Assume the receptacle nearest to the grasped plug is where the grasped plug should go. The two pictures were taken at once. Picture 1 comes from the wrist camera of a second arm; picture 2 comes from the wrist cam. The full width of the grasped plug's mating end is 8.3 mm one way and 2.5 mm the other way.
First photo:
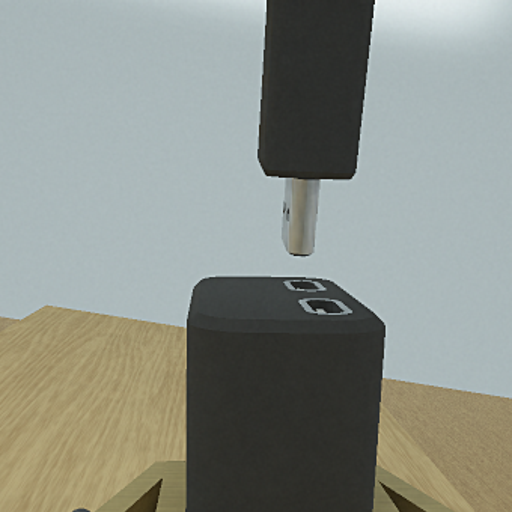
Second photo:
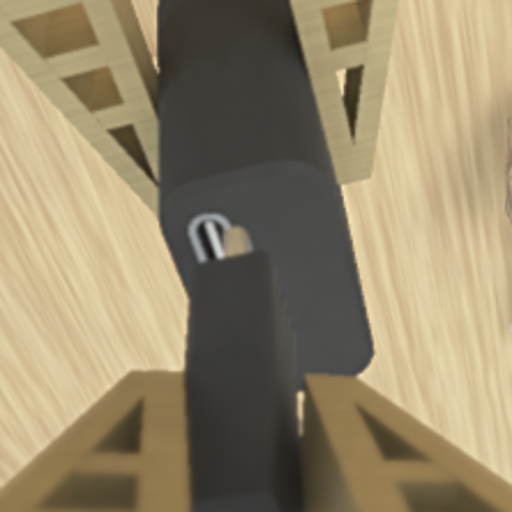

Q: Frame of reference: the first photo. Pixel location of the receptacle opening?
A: (324,306)
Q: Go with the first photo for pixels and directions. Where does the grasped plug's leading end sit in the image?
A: (296,247)
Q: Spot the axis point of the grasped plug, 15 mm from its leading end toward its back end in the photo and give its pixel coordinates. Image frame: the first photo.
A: (310,76)
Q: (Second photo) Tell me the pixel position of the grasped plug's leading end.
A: (243,259)
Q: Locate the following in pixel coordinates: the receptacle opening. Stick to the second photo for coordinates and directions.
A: (216,249)
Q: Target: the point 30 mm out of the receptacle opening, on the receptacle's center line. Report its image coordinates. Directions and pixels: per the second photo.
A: (231,474)
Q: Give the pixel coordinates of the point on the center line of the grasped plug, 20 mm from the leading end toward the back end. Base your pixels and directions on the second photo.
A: (243,389)
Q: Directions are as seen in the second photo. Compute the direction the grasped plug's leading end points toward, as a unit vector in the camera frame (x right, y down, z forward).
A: [0.04, -0.55, 0.84]
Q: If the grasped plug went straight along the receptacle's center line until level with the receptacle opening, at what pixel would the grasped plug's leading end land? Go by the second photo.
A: (239,220)
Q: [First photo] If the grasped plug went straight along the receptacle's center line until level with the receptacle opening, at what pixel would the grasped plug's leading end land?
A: (294,311)
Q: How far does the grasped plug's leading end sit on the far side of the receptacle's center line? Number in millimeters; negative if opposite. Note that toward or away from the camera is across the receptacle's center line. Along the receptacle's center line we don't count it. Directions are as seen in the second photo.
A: -3.8
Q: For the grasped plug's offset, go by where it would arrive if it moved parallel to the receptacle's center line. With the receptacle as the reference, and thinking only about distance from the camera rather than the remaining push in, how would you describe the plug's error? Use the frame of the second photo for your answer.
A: Closer to the camera than the target
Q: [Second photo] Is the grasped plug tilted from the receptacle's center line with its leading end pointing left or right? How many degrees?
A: 3° right
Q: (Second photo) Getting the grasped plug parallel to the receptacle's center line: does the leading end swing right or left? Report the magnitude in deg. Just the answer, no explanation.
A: 3° left
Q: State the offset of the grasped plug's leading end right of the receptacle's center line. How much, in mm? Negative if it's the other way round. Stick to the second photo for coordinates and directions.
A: 2.7
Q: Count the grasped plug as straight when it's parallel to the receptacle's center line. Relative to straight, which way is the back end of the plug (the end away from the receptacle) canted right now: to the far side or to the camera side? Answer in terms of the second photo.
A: Camera side
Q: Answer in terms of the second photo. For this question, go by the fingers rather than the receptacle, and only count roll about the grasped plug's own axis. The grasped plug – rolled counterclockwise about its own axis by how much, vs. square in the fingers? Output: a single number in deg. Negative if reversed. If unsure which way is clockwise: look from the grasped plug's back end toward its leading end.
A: 18
